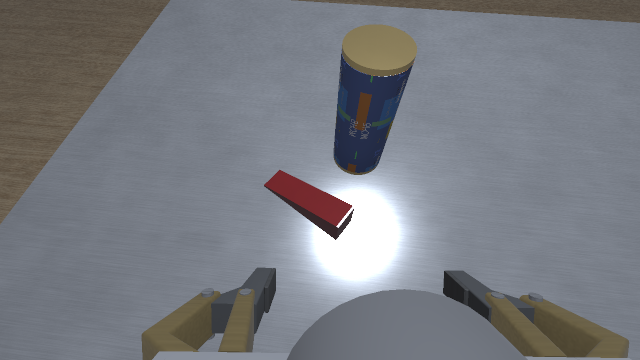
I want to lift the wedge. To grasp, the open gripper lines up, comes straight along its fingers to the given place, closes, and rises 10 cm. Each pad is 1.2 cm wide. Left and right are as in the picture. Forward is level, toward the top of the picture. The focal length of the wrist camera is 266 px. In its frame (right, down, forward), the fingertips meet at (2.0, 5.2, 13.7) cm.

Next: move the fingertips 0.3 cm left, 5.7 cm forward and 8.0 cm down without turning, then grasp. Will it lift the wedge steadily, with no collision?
No

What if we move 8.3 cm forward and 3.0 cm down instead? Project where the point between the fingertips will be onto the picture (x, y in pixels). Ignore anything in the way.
(346, 173)

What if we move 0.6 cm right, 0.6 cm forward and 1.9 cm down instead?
(363, 274)
